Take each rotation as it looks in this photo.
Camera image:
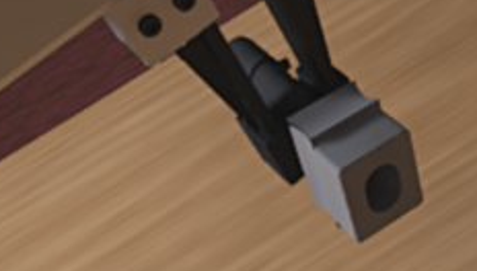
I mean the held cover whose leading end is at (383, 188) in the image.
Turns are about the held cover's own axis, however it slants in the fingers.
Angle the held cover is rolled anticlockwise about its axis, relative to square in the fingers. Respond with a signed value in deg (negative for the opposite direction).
-11
